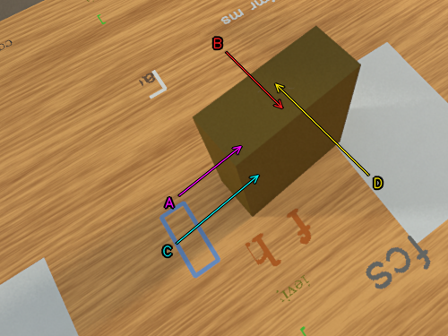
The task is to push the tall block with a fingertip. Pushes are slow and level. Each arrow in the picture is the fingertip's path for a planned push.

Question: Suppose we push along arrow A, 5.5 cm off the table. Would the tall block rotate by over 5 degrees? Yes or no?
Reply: No
